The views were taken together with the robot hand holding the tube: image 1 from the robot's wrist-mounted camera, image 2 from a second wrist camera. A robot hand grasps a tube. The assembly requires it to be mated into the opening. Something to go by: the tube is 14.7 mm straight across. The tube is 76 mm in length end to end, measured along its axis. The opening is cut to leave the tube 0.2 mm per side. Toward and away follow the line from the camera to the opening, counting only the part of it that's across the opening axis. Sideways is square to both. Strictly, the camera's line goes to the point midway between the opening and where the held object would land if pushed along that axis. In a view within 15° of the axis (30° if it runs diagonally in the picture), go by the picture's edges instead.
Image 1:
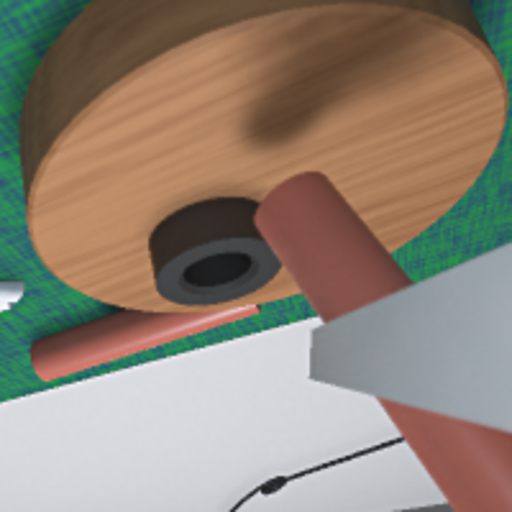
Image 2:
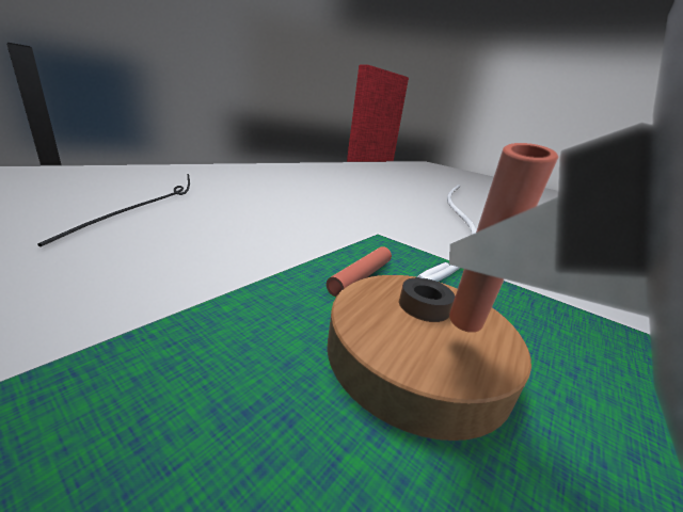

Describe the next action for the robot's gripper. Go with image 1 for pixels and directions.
Tilt the tube's back end 16° to the left and 4° further from the camera, pivoting on its tip. Shift the tube 17 mm to the left and 26 mm further from the camera. Then guide it straight in.
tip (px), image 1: (292, 203)
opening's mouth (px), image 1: (218, 274)
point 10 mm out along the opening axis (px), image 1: (227, 313)
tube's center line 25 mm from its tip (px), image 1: (368, 304)
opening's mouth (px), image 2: (428, 290)
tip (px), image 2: (466, 318)
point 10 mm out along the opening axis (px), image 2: (433, 274)
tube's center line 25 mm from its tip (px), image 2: (482, 278)
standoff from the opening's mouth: 5 mm
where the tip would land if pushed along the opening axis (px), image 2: (463, 327)
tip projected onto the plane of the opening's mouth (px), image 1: (286, 183)
